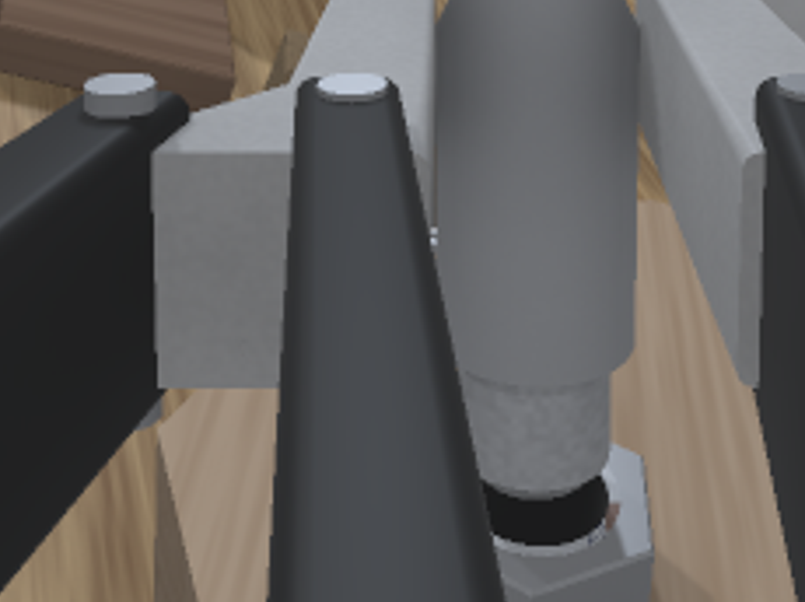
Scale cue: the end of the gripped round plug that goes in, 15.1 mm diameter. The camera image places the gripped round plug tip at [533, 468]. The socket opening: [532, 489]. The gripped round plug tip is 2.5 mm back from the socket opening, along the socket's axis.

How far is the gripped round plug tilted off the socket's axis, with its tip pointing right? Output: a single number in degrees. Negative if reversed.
5
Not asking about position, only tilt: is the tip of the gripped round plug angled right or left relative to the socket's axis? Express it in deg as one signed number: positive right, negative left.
5
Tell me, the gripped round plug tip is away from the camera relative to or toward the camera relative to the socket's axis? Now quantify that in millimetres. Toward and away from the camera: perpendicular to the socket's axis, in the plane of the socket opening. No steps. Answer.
0.1 mm away
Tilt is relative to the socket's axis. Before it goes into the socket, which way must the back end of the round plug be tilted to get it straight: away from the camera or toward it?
The back end must be tilted 7° toward the camera.
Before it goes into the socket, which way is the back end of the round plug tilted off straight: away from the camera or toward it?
The back end is tilted 7° away from the camera.
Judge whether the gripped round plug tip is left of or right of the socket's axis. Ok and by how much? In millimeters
0.1 mm left
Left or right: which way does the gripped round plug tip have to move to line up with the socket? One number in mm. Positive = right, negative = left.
0.1
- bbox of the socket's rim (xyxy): [456, 438, 608, 547]
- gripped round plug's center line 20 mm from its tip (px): [535, 277]
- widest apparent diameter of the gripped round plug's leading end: 105 px
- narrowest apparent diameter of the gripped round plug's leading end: 60 px
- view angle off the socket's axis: 51°
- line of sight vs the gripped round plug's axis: 59°
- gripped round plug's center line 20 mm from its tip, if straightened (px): [550, 292]
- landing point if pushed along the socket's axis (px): [531, 488]
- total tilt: 9°
